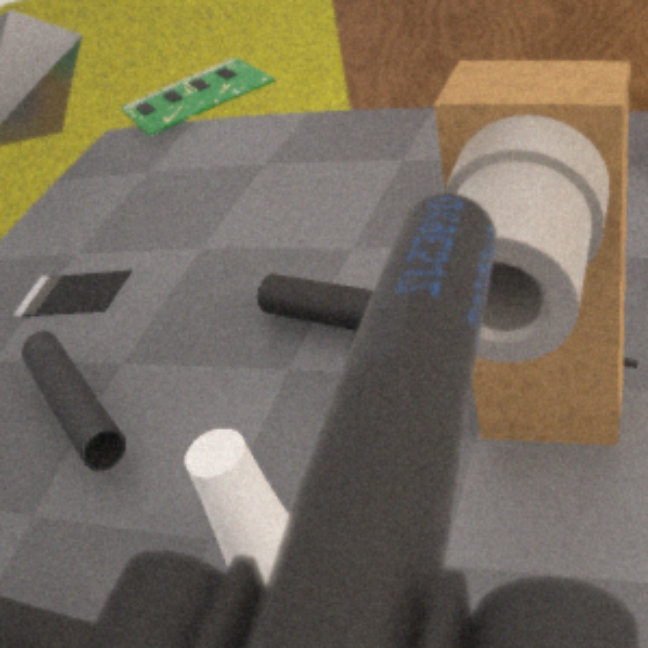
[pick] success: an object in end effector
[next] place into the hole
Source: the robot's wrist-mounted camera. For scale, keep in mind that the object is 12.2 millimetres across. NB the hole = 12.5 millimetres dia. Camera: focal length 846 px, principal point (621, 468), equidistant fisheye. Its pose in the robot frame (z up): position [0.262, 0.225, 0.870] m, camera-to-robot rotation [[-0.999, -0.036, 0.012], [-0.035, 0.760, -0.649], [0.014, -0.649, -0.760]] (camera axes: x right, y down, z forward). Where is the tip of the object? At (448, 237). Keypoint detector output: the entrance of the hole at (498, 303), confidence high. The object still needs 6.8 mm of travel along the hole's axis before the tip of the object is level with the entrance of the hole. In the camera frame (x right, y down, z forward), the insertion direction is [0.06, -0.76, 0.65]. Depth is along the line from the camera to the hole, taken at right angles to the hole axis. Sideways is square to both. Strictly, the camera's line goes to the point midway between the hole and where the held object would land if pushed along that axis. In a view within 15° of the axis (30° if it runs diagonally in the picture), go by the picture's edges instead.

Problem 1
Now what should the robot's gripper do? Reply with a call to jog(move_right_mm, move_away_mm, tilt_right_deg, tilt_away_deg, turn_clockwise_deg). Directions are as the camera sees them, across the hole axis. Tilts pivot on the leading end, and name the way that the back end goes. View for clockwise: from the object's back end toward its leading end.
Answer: jog(9.1, 13.6, -3, 11, 0)

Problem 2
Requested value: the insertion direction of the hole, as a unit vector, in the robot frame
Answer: [-0.02, -1.00, 0.00]

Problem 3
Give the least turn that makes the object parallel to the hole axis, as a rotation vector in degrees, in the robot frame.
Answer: [-10, 0, -6]

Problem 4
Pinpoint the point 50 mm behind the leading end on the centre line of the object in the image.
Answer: (373, 510)

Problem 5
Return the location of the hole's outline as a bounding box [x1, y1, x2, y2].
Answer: [455, 268, 541, 336]

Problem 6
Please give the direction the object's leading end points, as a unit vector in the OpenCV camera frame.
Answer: [-0.05, -0.64, 0.77]

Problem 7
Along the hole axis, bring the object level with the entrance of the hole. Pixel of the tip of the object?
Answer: (459, 209)

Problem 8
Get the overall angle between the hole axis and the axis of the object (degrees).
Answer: 11°
